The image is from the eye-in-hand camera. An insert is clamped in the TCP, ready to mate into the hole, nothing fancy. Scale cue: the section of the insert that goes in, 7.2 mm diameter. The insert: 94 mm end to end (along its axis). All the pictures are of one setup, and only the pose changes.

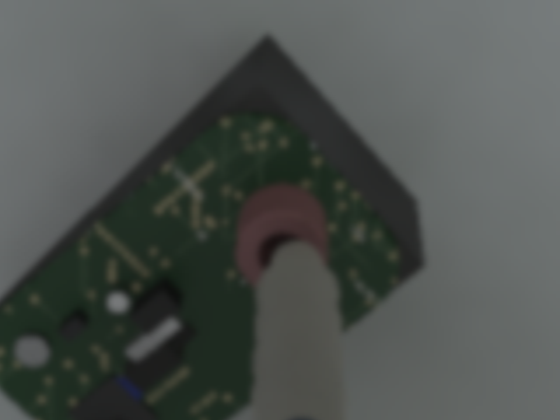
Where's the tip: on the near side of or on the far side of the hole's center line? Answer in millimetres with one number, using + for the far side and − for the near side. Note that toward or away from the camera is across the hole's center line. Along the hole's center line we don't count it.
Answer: 0

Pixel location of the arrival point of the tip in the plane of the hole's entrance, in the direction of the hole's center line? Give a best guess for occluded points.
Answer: [296, 255]

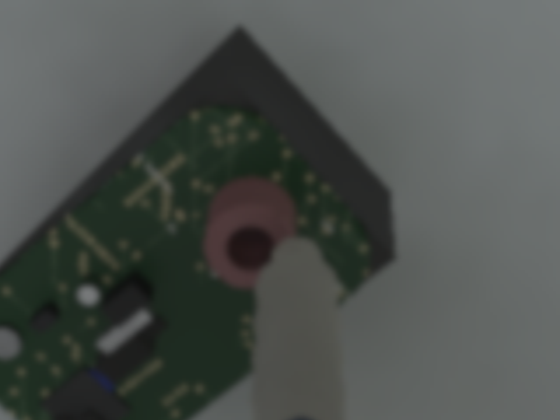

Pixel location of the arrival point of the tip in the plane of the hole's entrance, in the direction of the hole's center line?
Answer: [296, 249]

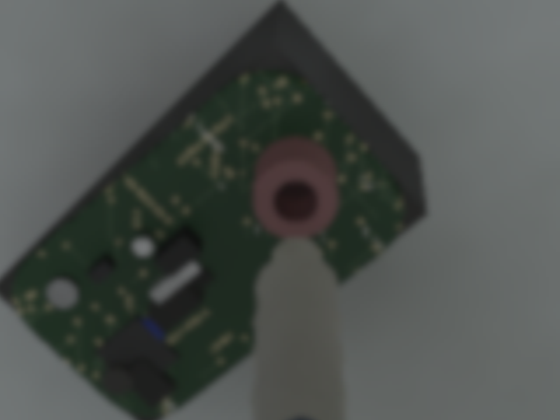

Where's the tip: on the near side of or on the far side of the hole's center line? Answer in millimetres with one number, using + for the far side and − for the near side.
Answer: 0

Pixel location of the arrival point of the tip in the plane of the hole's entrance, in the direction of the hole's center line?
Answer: [295, 202]

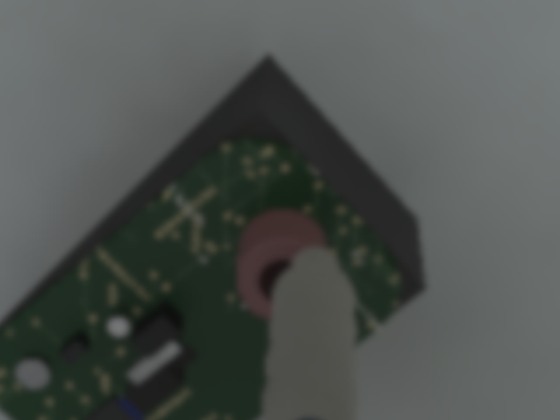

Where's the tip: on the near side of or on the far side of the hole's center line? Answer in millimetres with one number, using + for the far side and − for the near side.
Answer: -3

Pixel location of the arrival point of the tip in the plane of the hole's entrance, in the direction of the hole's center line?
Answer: [314, 266]
